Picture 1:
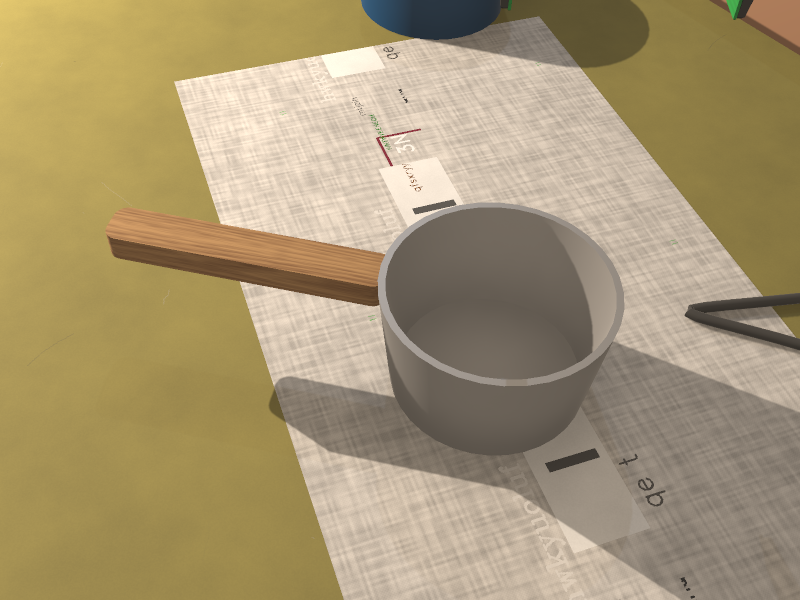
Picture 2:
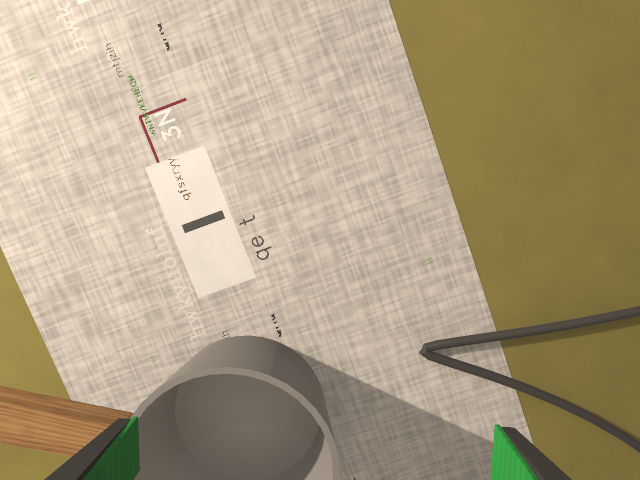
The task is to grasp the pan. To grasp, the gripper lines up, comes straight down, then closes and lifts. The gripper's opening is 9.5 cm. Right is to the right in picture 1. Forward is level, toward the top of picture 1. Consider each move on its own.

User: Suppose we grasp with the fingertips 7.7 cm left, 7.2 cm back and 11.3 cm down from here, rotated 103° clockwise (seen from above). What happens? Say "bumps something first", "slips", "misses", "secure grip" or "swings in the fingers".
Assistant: bumps something first

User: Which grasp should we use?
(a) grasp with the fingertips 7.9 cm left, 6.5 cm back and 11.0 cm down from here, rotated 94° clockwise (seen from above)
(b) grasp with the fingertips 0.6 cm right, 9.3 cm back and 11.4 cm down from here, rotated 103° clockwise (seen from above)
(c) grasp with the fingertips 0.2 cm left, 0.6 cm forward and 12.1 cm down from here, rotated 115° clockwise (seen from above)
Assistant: (c)

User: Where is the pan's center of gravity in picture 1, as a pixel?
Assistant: [471, 334]
